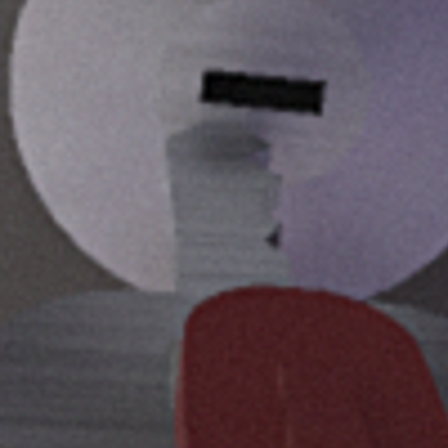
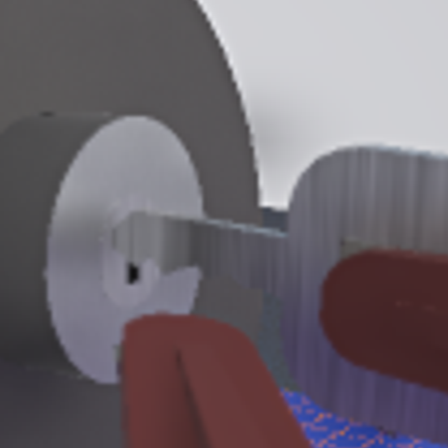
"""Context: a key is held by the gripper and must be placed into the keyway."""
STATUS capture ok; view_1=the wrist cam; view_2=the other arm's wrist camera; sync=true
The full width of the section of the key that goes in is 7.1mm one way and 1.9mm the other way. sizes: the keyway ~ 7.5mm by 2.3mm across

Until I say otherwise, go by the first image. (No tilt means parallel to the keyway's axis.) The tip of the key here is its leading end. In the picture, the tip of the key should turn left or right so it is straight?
right
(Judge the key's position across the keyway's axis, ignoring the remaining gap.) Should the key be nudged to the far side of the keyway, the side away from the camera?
No
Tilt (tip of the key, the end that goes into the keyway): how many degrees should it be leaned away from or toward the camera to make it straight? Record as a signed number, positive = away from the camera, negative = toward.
2°
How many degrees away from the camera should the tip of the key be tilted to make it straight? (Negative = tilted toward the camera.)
2°
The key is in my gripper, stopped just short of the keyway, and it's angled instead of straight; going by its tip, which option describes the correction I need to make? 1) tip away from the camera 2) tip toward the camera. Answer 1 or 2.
1
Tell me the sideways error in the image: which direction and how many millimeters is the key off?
Left, 2.8 mm
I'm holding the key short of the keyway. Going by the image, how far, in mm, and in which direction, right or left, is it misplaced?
2.8 mm, left
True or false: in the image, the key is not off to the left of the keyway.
False
